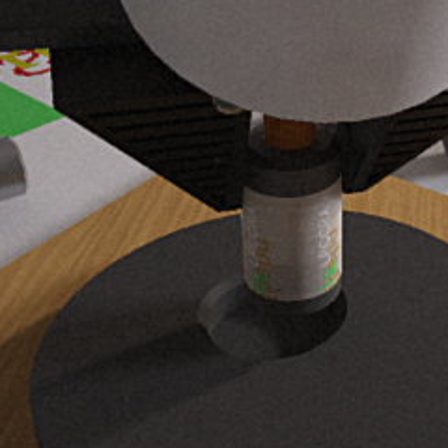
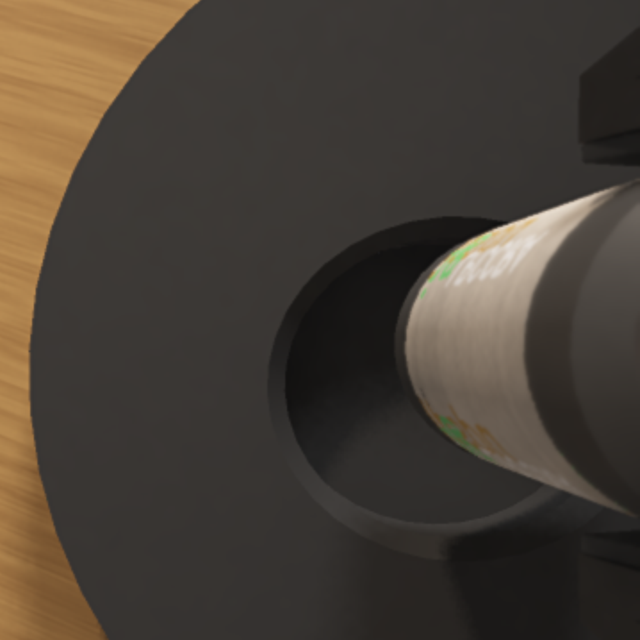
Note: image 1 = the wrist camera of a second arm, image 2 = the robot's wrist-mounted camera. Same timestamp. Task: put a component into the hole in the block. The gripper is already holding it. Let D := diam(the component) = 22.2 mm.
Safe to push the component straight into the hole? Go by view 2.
Not yet. Shift the component 4.9 mm toward the bottom of the picture. Then push it straight in.
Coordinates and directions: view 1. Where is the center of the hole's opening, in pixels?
x=273, y=309
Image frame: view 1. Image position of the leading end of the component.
x=293, y=292
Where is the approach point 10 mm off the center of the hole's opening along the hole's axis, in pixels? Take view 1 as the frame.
x=271, y=276
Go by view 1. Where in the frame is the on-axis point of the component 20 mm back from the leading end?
x=292, y=222
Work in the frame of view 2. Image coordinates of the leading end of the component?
x=519, y=346
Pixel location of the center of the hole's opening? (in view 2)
x=450, y=388
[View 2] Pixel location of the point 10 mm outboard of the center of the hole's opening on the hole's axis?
x=484, y=395
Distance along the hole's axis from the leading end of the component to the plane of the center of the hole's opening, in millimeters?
7.1 mm
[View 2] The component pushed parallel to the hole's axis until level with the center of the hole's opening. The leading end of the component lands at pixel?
x=492, y=345
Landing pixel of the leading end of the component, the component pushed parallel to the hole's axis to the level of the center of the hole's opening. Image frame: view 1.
x=294, y=315
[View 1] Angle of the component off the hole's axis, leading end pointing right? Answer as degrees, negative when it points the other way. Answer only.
-1
